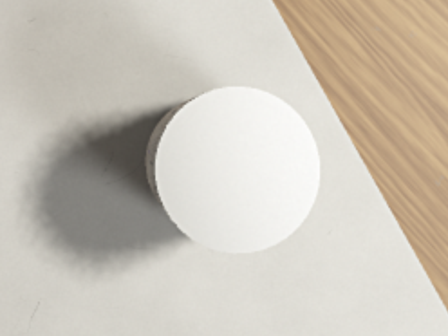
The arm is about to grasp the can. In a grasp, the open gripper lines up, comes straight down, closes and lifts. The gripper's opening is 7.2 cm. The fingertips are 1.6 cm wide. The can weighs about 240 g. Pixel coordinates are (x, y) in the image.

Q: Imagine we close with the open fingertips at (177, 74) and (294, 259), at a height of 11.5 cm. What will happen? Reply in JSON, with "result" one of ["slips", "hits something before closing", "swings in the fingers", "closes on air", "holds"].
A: {"result": "holds"}
